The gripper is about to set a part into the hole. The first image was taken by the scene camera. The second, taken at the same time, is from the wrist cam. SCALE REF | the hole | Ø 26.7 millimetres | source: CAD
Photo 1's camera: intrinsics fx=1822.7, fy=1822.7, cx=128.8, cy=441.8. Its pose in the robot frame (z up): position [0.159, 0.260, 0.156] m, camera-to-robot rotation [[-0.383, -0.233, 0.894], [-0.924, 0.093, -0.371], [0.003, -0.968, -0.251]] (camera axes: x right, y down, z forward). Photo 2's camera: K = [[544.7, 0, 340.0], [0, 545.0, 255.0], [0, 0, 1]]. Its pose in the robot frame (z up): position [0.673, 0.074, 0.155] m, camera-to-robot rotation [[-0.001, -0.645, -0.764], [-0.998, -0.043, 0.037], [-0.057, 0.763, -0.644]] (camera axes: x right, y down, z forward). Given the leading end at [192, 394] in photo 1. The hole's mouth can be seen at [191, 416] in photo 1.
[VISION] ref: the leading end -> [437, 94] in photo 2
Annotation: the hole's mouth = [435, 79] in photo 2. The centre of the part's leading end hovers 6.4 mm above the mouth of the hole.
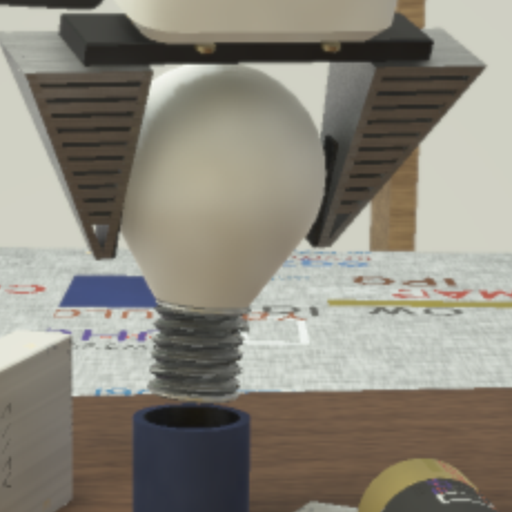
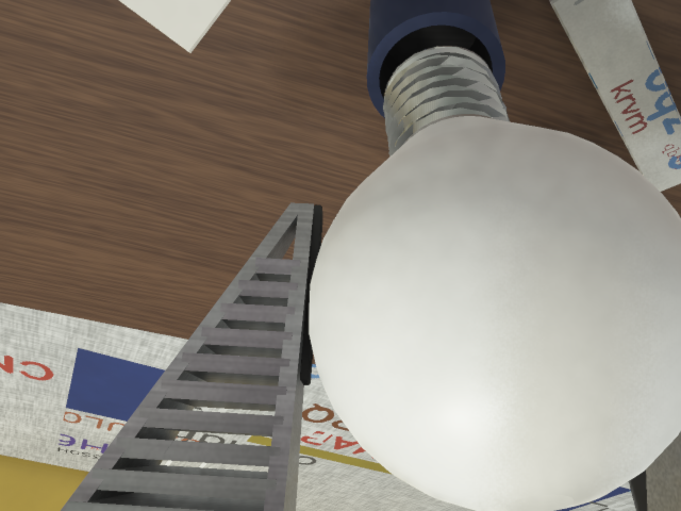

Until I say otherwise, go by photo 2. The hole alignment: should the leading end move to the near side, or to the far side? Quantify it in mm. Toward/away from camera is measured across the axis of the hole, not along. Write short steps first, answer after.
Photo 2: leading end at [437, 94], hole at [435, 79]
Photo 1: leading end at [192, 394], hole at [191, 416]
Let g be the gap along the axis, d the offset away from photo 2's camera, and s the offset to the right in photo 2
s ≈ 0.3 mm
In photo 2 it looks 3.5 mm out along the axis: 0.53 g + 0.85 d = 3.5
In photo 1 it looks 6.2 mm out along the axis: 0.97 g - 0.19 d + 0.14 s = 6.2
Solving: g = 6.4 mm, d = 0.1 mm
So: near side, 0.1 mm
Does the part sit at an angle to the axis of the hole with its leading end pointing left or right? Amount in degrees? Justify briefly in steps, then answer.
Leading end at [437, 94]
50 mm back along its center line: [479, 263]
If it were straight, that would be at [454, 261]
The difference has a component of 24.8 px right
At about 5.96 px/mm, that's 24.8 / 5.96 = 4.2 mm
Its rear end leans asin(4.2 / 50) = 5° that way, so its leading end points left
So: left, 5°
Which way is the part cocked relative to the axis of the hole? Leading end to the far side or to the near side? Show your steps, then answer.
If it were straight, the part would be seen about 34° from end-on
It's seen about 36° from end-on
Its rear end leans 36 - 34 = 2° to the far side, so its leading end points to the near side
So: near side
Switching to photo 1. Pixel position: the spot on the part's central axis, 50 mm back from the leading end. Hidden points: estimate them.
[210, 211]
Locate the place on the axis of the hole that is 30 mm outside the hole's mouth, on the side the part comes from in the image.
[192, 309]
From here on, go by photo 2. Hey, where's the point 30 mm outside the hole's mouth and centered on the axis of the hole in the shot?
[443, 161]
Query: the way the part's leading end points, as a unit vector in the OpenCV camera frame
[-0.03, -0.77, 0.64]
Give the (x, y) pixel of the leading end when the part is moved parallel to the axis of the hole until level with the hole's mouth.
[436, 79]
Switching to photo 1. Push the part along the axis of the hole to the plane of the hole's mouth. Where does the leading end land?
[192, 416]
